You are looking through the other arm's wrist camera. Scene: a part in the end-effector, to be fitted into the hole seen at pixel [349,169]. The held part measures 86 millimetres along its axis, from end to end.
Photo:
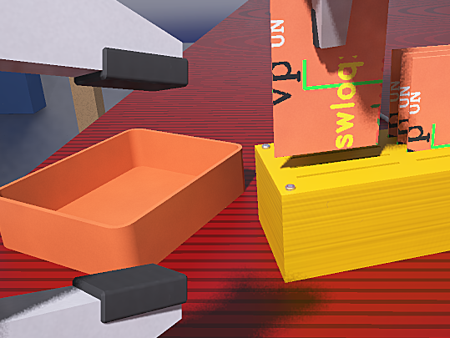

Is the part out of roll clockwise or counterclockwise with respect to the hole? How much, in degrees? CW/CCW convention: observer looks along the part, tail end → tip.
1.4° clockwise
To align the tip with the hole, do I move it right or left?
Right
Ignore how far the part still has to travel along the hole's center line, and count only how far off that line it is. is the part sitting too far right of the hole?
no
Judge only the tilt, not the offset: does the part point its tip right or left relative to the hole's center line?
Left
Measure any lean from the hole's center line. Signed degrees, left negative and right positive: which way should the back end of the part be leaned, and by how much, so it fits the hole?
-1.6°
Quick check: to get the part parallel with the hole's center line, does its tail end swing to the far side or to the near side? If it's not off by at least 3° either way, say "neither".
Far side
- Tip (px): (327, 150)
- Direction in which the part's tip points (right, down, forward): [0.00, 0.89, 0.46]
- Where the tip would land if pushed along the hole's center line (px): (327, 167)
